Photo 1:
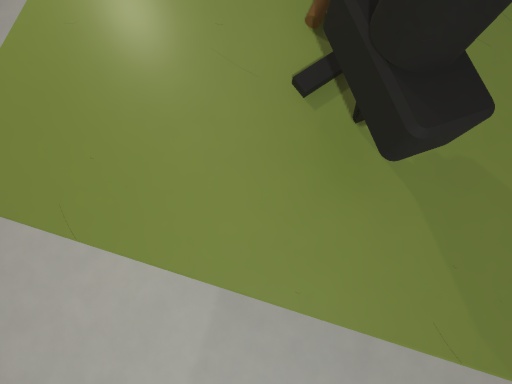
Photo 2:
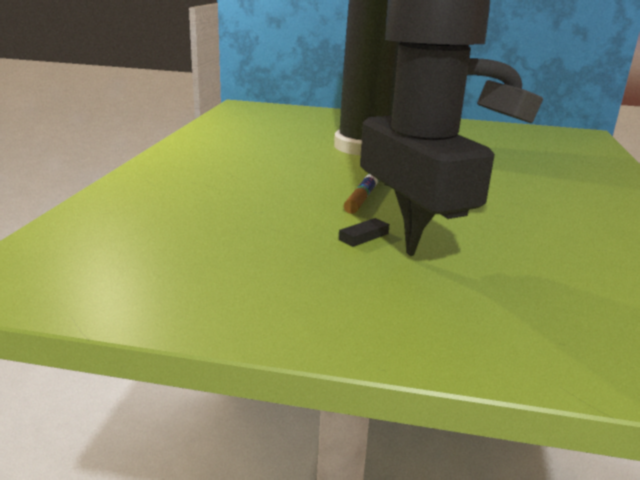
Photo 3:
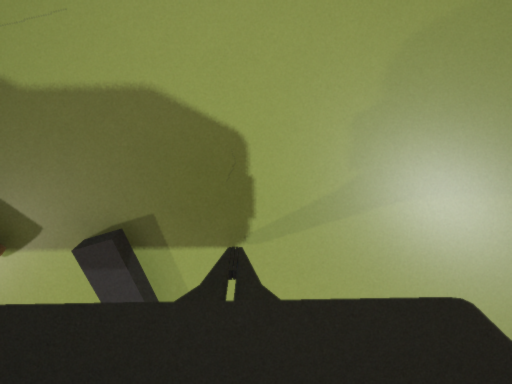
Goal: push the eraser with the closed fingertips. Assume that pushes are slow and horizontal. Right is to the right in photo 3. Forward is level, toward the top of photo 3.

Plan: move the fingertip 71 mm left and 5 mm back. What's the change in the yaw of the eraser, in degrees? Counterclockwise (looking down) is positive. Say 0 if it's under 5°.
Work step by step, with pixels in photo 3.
The push goes from (235, 250) to (87, 259).
In photo 3, it goes mostly left.
The center of mass is at (120, 283).
The push's line passes above the center of mass.
Pushing left, above the center of mass, turns it counterclockwise.
Answer: 44
